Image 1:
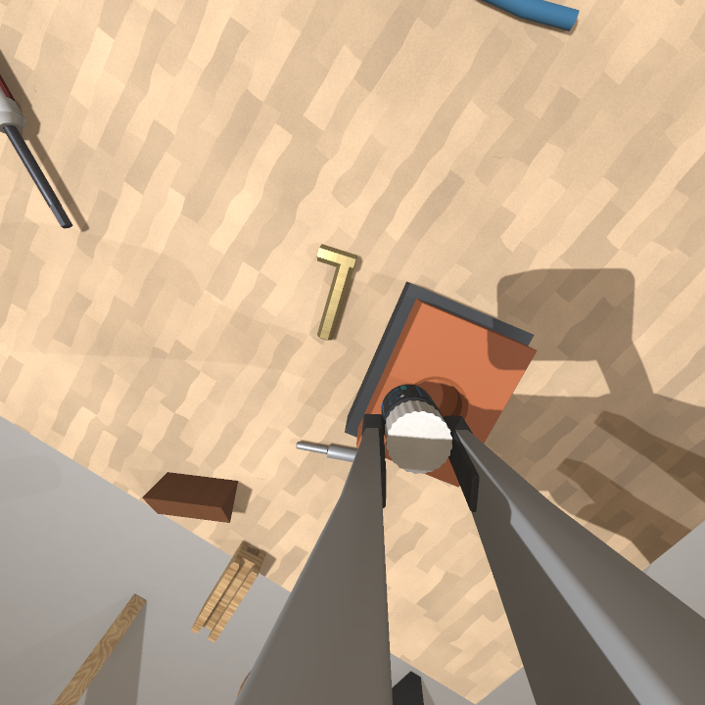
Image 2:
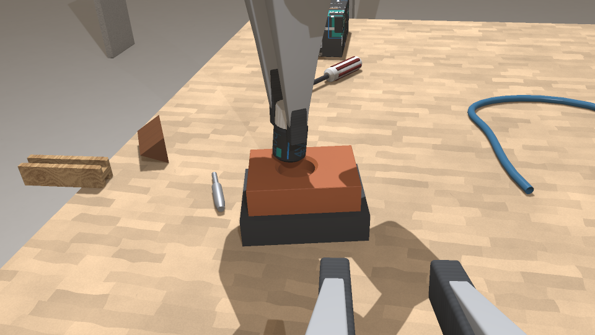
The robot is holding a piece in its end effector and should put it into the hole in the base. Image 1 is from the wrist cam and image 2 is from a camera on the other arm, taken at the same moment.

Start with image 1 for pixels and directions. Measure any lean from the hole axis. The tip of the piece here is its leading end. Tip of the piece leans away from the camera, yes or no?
Yes
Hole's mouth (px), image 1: x=434, y=407
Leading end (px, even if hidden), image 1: x=407, y=408
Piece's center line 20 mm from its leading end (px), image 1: x=413, y=425
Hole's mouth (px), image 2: x=296, y=165
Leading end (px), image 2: x=288, y=155
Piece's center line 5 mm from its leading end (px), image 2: x=289, y=148
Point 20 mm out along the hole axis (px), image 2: x=295, y=137
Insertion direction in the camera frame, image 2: [0.03, 0.85, 0.53]
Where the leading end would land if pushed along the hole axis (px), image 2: x=288, y=157
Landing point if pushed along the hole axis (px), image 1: x=406, y=407
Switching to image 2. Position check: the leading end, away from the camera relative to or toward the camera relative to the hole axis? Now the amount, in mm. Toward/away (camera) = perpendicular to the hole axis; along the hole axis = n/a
10.7 mm away
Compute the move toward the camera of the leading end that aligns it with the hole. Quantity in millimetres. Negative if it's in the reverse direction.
+10.7
